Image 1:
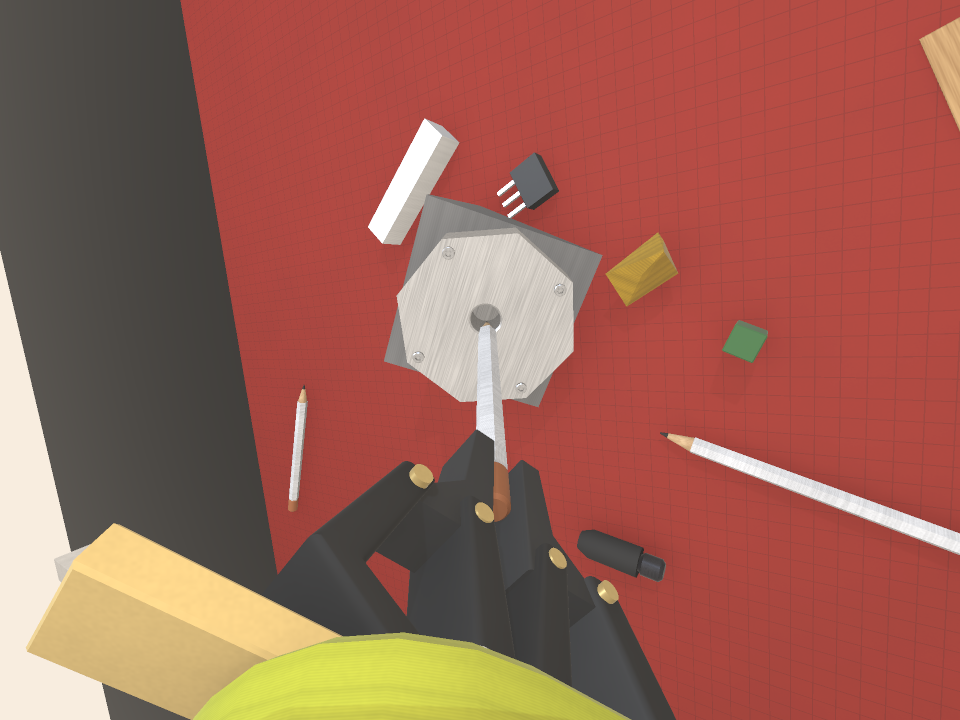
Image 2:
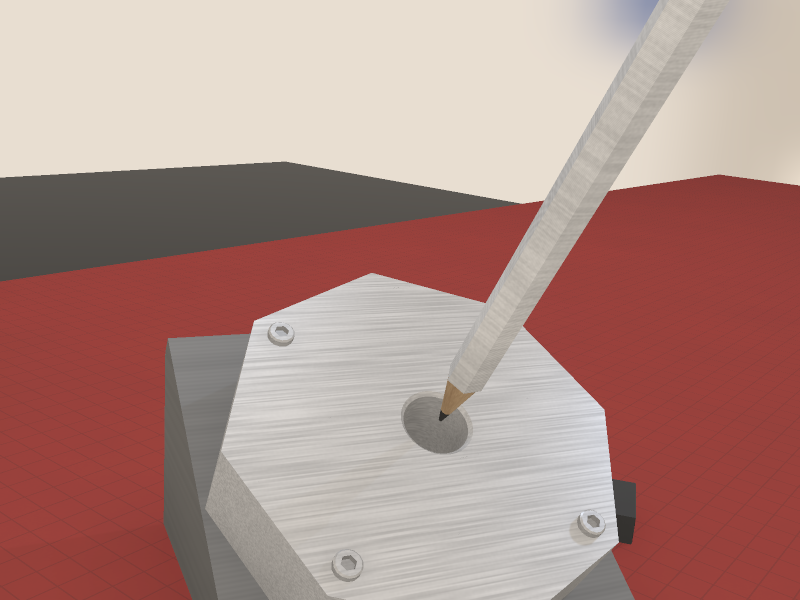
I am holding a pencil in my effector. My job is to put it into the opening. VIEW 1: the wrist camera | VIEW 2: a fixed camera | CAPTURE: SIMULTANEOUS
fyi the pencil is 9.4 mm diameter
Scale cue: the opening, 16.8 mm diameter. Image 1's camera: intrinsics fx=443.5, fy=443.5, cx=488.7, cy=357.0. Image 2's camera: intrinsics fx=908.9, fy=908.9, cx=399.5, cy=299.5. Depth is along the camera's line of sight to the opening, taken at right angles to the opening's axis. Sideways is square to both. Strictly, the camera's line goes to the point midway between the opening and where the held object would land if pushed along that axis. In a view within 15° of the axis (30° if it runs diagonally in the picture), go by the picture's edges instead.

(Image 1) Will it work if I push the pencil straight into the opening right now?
Yes. It's lined up and straight, so slide it straight in.
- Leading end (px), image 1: (486, 322)
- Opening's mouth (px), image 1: (485, 319)
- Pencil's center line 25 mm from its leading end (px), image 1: (487, 338)
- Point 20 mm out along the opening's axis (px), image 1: (484, 331)
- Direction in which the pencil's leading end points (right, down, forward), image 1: [-0.01, -0.39, 0.92]
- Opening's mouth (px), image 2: (437, 422)
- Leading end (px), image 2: (440, 419)
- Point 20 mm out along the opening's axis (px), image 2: (464, 373)
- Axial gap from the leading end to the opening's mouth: 2.5 mm
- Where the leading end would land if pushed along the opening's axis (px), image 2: (437, 425)
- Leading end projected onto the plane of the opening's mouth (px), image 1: (486, 320)
